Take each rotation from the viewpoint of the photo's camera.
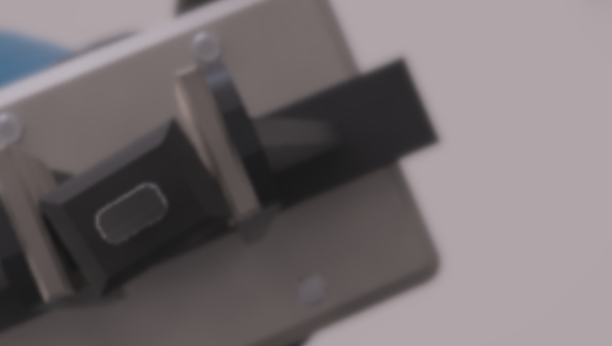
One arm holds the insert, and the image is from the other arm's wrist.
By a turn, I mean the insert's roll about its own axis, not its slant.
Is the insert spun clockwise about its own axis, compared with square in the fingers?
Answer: No
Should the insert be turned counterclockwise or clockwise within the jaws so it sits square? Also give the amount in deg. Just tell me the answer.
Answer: 9° clockwise
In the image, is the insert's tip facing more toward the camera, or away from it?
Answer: Toward
